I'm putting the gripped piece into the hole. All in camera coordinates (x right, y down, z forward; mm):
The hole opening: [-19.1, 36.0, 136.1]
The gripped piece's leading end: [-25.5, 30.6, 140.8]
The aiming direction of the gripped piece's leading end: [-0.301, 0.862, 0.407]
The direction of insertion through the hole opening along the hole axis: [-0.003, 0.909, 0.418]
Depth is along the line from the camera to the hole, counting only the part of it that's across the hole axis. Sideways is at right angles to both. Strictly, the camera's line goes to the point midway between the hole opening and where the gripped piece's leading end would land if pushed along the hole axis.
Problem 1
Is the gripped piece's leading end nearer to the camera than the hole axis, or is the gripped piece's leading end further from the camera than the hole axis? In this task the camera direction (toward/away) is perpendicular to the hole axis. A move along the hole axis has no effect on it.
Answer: Further

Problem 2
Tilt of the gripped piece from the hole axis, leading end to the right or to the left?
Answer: Left

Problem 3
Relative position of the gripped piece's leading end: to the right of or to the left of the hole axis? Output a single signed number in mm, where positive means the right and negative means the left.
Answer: -5

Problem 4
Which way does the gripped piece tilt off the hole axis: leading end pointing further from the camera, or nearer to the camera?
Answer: Further
